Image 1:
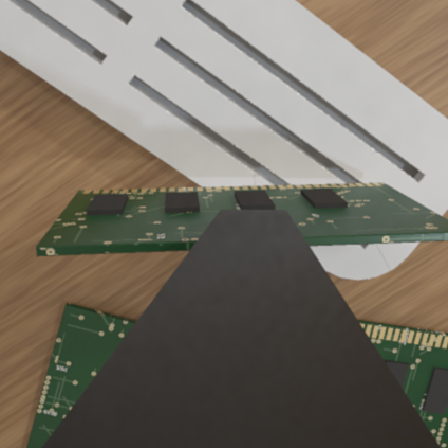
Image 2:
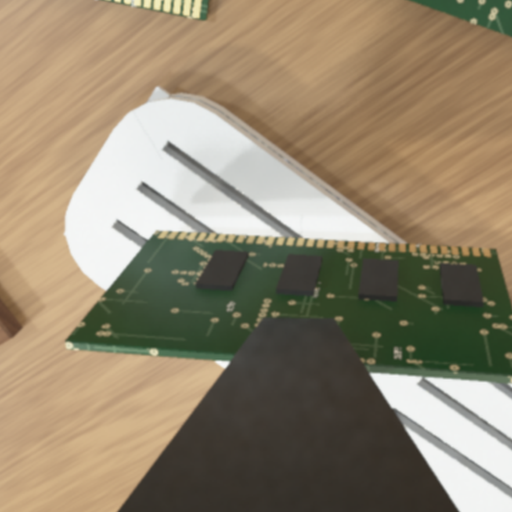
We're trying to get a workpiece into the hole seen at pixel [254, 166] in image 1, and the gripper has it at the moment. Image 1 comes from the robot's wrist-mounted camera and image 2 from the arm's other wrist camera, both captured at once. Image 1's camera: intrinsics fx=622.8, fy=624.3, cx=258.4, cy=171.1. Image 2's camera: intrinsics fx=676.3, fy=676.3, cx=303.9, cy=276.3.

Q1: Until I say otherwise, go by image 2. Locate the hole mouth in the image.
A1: [300, 242]
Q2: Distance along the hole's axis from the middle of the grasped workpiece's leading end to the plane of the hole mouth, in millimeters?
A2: 8.5 mm
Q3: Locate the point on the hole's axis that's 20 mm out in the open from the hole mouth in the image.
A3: [294, 277]
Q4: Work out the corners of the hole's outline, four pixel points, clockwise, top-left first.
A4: [170, 142], [426, 326], [419, 333], [164, 151]
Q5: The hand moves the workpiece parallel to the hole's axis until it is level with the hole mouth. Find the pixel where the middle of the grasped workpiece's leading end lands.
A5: [322, 229]
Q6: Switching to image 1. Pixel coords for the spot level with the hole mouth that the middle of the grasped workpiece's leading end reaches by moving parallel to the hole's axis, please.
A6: [235, 179]
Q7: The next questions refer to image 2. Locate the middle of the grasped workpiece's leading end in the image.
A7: [321, 242]
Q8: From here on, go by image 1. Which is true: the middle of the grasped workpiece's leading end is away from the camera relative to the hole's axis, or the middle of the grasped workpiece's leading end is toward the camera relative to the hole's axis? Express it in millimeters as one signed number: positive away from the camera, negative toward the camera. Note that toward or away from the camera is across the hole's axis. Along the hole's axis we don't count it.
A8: 2.6
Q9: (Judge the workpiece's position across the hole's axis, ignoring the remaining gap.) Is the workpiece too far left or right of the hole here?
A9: left
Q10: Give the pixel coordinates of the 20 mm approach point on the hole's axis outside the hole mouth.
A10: [258, 191]
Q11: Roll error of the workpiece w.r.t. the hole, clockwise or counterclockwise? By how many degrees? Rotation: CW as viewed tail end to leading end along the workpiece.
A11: counterclockwise, 36°
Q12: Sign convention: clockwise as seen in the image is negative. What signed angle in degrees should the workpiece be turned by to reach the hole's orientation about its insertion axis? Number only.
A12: -36
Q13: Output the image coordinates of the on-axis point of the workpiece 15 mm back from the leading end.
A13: [243, 204]
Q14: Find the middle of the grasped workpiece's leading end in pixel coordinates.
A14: [236, 189]
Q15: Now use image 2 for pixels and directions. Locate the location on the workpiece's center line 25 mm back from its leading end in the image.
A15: [304, 303]
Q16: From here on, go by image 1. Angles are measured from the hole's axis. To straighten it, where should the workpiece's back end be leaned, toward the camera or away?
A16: It should be leaned away from the camera.
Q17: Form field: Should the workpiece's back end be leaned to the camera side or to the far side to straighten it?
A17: The back end should be leaned 5° to the far side.
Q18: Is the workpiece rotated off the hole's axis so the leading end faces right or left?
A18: left
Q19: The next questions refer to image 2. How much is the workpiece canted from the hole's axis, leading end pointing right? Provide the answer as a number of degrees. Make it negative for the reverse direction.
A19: 4
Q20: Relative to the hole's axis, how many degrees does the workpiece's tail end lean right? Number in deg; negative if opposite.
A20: -4
